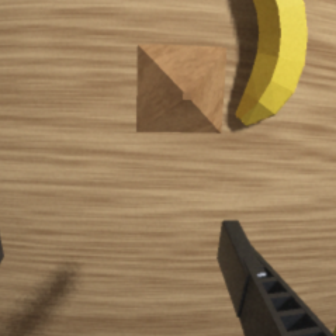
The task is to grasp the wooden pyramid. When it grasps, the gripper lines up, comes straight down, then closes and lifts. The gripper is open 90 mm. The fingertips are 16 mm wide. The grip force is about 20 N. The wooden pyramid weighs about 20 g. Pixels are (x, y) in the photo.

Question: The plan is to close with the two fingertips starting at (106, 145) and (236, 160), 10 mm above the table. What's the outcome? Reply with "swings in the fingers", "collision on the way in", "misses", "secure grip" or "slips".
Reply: misses
